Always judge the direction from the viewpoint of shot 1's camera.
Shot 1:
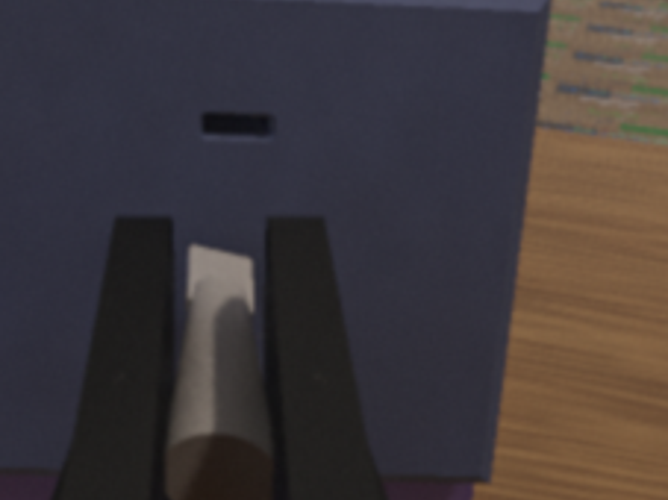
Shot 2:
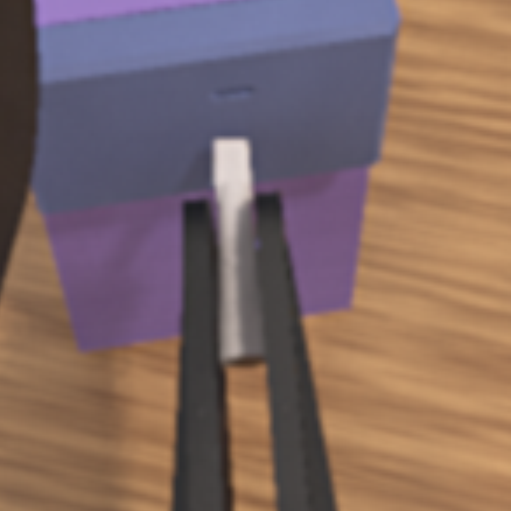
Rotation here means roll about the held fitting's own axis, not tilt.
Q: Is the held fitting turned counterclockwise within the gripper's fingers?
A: No

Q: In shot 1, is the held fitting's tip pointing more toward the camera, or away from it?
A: Away
